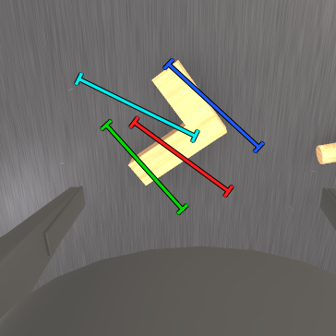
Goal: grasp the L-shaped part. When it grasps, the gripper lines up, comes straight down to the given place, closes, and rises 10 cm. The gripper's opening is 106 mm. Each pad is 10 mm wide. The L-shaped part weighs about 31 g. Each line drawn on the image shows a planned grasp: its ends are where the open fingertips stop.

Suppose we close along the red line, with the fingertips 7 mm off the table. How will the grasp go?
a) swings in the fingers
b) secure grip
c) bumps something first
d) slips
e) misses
b
